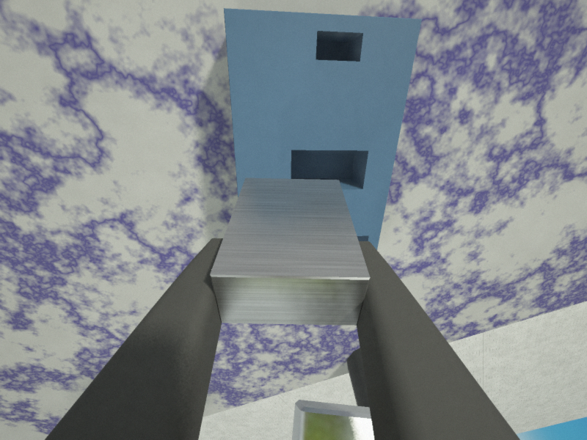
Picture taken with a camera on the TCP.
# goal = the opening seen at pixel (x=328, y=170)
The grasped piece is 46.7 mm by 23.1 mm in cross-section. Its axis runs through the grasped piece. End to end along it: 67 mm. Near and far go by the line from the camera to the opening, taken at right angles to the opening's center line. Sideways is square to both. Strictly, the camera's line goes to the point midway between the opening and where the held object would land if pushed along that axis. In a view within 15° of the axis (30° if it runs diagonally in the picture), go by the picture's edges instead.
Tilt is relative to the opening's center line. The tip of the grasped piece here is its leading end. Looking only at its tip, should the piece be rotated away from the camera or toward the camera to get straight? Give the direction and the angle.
Away from the camera, 5.2°

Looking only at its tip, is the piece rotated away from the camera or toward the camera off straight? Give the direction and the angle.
Toward the camera, 5.2°

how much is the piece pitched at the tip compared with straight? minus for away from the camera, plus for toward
+5.2°

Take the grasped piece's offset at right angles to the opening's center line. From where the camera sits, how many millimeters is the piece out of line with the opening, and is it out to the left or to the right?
26 mm, to the left

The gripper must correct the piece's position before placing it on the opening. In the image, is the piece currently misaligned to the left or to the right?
To the left

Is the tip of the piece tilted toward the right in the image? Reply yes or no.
yes

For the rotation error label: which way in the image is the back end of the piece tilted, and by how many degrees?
Left, 8.8°

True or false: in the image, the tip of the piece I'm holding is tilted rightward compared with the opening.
True
